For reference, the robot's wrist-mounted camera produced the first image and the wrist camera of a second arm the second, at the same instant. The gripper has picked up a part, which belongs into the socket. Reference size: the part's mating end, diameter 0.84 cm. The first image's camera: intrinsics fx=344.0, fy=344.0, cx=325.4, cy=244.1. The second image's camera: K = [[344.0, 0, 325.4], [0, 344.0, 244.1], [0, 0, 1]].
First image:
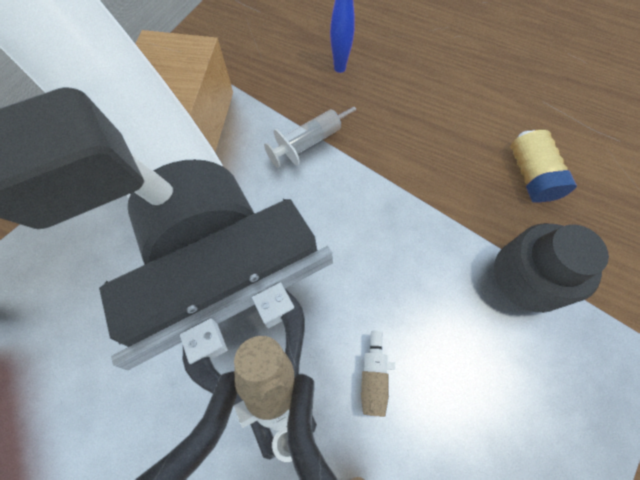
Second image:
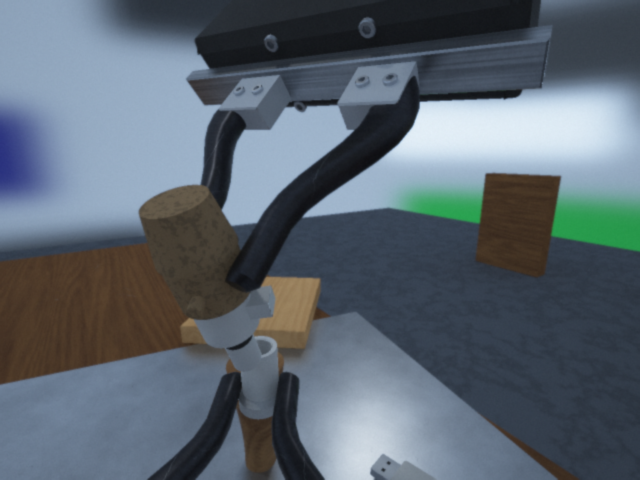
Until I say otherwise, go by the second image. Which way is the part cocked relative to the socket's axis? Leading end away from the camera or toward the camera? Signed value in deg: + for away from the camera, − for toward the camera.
+14
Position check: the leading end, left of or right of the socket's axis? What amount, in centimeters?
Left, 0.33 cm
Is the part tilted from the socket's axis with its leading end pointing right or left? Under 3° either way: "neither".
Right
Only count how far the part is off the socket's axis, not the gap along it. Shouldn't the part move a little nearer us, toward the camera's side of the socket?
No
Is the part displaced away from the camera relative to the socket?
No
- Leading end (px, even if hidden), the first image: x=278, y=419
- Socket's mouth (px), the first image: x=287, y=444
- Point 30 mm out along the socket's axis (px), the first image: x=276, y=451
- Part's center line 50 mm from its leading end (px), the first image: x=260, y=362
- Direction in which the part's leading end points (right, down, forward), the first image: [0.02, 0.71, 0.71]
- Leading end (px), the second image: x=248, y=359
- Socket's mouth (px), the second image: x=258, y=346
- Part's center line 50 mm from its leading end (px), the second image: x=181, y=214
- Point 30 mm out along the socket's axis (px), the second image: x=251, y=260
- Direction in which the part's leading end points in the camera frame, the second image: [0.16, 0.81, 0.57]
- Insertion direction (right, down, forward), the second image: [0.00, 0.95, 0.32]
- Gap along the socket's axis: 0.22 cm
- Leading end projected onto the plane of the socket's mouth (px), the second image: x=248, y=366
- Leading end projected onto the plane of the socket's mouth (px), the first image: x=279, y=419
